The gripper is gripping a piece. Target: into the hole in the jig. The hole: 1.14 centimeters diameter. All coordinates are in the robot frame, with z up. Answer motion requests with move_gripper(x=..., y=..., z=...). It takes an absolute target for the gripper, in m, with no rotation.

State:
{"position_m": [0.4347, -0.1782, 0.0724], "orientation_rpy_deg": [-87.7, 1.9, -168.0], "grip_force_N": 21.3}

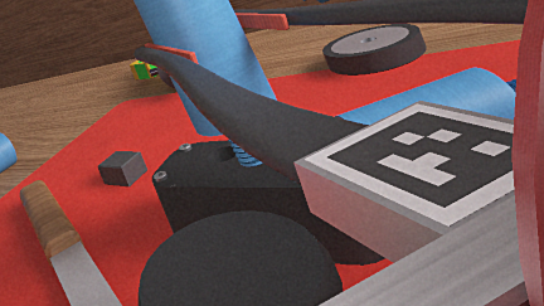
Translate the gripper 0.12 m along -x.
move_gripper(x=0.3147, y=-0.1782, z=0.0724)
